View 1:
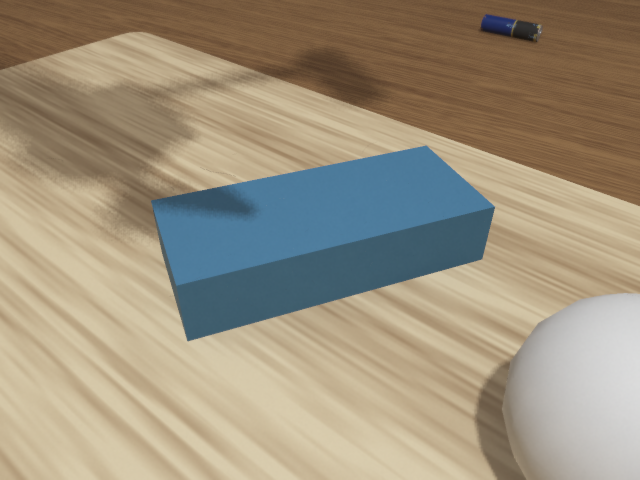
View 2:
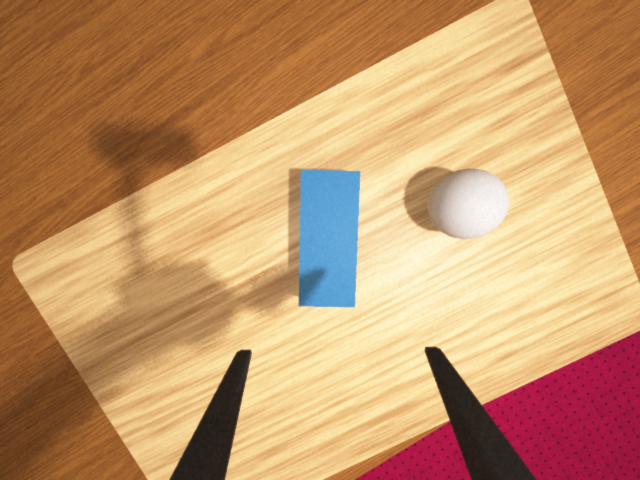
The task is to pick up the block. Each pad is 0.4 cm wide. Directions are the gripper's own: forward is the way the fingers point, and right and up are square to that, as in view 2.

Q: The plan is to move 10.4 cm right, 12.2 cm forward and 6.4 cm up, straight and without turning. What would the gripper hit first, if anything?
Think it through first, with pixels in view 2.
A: Path of the gripper's tip: [338, 350] to [455, 167]
Height above the table: 14.6 cm to 6.2 cm
Nothing is in the way.
Answer: Nothing

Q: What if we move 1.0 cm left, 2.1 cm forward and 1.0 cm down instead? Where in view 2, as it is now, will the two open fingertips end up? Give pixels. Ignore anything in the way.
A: [245, 332] and [393, 330]

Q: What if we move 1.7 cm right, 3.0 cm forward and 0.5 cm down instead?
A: [289, 314] and [431, 312]

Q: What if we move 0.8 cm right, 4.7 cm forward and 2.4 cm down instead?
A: [281, 314] and [405, 312]

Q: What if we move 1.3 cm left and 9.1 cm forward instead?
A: [260, 255] and [369, 254]
